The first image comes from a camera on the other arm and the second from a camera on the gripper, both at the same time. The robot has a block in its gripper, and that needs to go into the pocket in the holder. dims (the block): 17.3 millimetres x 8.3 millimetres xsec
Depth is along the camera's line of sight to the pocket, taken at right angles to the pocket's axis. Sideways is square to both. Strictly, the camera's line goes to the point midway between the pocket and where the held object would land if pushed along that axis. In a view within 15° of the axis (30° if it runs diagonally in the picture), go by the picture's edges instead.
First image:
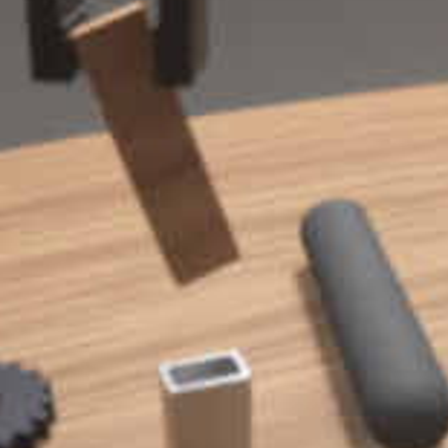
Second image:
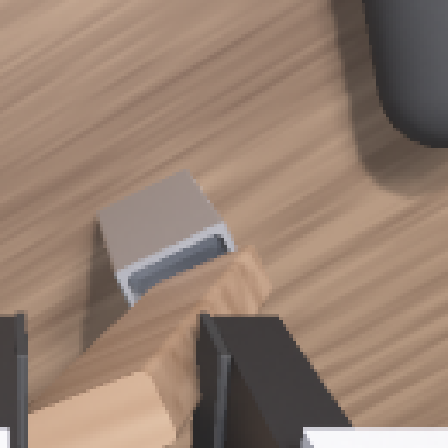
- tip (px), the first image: [207, 268]
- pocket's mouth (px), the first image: [204, 370]
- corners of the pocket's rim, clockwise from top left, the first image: [164, 367], [233, 353], [244, 374], [173, 388]
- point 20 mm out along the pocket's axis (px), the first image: [201, 303]
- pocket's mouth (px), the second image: [182, 277]
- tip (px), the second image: [211, 289]
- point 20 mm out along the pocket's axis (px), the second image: [200, 313]
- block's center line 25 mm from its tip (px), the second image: [174, 332]
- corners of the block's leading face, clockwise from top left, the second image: [150, 285], [252, 242], [275, 292], [172, 333]
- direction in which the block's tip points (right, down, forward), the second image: [0.35, -0.30, 0.89]
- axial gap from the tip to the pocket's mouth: 26.3 mm
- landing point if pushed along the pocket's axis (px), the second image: [186, 244]
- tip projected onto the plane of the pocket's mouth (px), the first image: [210, 356]

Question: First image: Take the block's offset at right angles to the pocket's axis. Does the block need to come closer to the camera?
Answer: Yes.

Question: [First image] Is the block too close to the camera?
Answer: No.

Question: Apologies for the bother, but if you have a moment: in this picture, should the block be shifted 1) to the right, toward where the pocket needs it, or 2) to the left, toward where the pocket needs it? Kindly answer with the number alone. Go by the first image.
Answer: 2

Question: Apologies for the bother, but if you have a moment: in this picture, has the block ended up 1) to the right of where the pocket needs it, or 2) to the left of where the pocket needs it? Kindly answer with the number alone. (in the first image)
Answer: 1

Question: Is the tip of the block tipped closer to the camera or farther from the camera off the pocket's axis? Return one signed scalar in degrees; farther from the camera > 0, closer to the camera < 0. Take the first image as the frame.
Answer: -7

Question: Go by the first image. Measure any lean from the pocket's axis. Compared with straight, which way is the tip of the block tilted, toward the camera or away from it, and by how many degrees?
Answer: Toward the camera, 7°

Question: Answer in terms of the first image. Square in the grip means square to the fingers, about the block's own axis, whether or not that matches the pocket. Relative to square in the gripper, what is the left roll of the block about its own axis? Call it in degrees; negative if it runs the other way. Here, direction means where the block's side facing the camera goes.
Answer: -28

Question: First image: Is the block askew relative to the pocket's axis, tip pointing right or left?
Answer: right

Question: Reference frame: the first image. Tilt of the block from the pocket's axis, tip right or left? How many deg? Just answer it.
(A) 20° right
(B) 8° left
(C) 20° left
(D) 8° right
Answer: A
